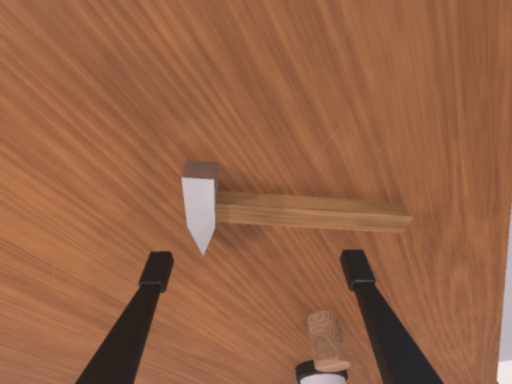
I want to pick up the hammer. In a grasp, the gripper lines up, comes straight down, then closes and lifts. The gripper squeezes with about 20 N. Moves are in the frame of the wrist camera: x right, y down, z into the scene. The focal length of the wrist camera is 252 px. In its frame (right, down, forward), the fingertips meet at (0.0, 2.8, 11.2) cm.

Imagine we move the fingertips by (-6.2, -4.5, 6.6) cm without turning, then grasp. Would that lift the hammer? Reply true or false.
false
